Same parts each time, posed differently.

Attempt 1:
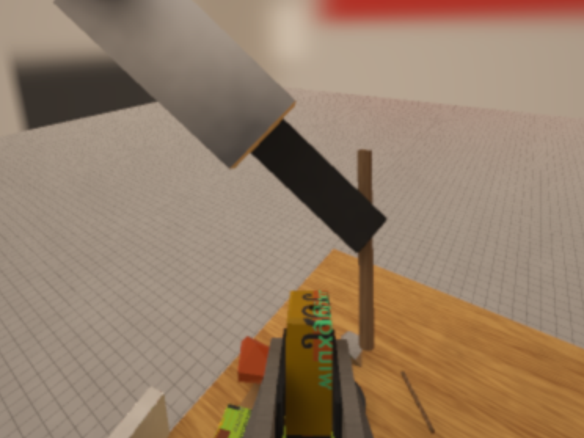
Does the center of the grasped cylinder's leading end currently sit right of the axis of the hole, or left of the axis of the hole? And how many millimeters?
right, 17.7 mm
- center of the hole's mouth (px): (314, 307)
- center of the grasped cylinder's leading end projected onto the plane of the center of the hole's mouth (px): (366, 346)
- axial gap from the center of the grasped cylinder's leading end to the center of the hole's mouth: 0.3 mm

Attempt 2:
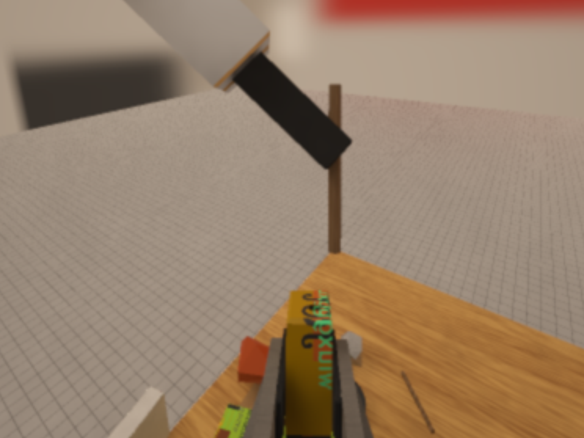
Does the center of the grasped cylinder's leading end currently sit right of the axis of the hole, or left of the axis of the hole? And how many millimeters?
right, 7.2 mm
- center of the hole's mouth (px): (314, 307)
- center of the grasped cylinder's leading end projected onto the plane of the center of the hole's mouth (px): (334, 315)
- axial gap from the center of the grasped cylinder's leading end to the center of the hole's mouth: 22.8 mm

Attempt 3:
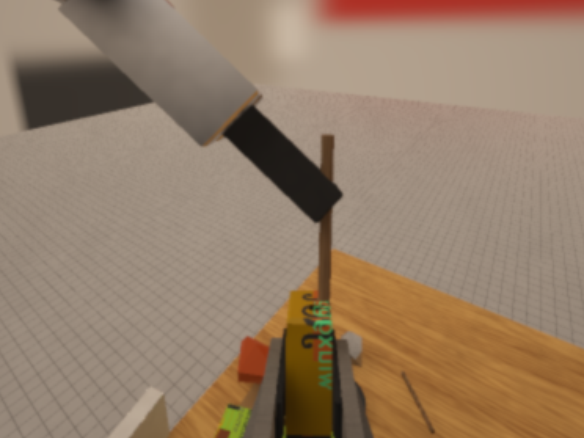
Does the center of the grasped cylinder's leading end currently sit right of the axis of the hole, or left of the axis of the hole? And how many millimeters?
right, 3.4 mm
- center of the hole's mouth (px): (314, 307)
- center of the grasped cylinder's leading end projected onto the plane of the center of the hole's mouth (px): (323, 309)
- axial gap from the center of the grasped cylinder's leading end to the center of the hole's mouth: 4.3 mm

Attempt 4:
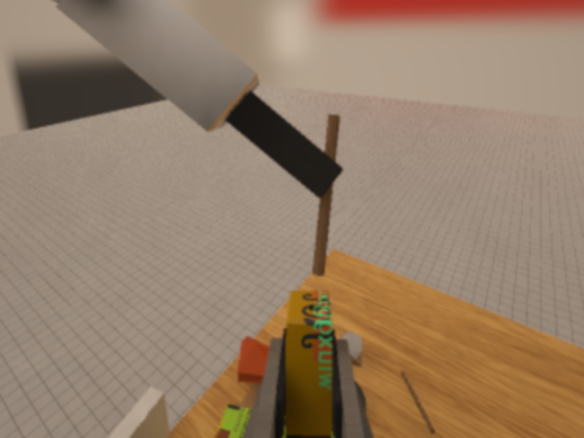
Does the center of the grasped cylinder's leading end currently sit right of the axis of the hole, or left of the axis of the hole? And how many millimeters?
right, 1.2 mm
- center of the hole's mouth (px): (314, 307)
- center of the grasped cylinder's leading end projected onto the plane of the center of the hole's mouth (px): (318, 305)
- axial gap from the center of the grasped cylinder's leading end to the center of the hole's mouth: 11.9 mm

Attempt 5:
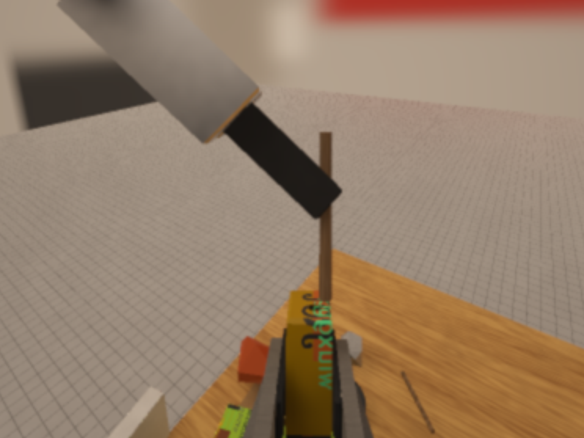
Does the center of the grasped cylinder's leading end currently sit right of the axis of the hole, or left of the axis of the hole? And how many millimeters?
right, 3.9 mm
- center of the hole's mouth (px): (314, 307)
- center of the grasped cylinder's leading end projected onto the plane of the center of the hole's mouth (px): (325, 313)
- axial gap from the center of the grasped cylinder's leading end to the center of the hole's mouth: 5.1 mm

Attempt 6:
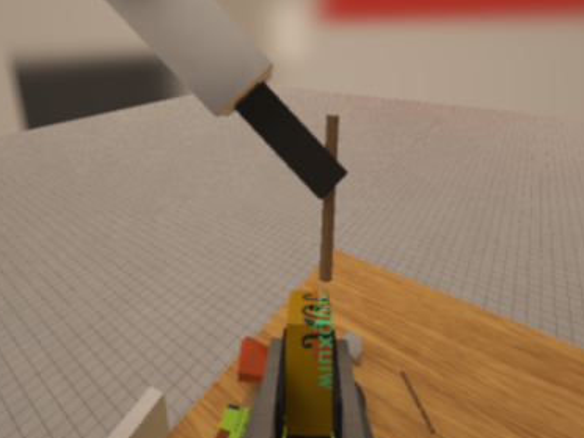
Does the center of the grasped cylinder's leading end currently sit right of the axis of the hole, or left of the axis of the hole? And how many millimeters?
right, 3.9 mm
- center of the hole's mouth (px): (314, 307)
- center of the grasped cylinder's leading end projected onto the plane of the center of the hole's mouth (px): (325, 311)
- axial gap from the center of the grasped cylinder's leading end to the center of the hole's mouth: 11.5 mm

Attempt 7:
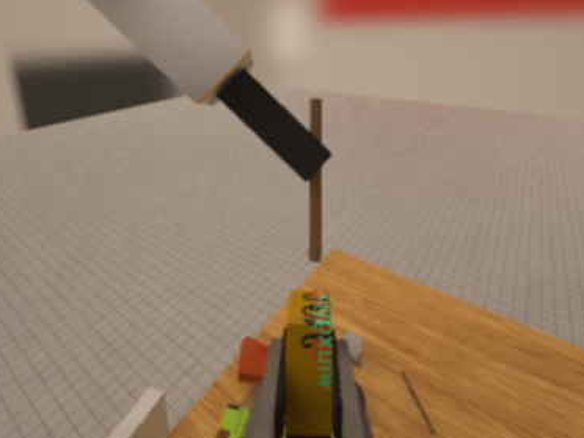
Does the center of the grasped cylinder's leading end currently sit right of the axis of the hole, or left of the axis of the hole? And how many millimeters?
0.0 mm
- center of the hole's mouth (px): (314, 307)
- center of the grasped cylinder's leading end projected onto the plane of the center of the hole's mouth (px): (314, 307)
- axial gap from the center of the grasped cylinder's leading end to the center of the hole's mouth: 17.7 mm

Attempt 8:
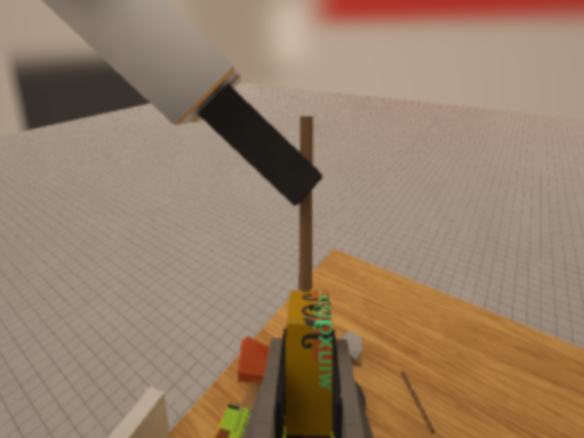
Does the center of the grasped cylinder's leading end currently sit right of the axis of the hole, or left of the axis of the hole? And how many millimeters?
left, 3.5 mm
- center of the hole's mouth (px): (314, 307)
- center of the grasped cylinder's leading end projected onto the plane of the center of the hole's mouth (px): (305, 320)
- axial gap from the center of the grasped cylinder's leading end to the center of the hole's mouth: 11.2 mm
